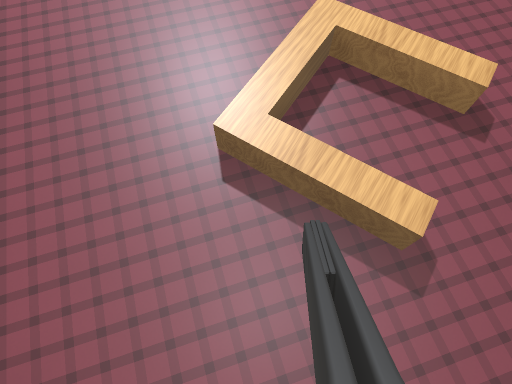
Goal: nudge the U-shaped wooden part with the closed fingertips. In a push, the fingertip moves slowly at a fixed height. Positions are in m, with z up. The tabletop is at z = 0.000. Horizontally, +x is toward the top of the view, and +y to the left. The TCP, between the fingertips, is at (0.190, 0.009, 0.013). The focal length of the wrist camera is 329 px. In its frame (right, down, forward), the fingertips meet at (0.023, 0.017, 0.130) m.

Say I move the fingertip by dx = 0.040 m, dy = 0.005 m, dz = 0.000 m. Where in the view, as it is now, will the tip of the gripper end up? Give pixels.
(296, 147)

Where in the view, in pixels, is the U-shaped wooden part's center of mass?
(337, 97)

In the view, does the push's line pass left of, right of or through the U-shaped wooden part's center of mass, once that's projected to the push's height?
Left of it

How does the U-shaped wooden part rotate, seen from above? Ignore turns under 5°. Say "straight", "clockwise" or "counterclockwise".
clockwise
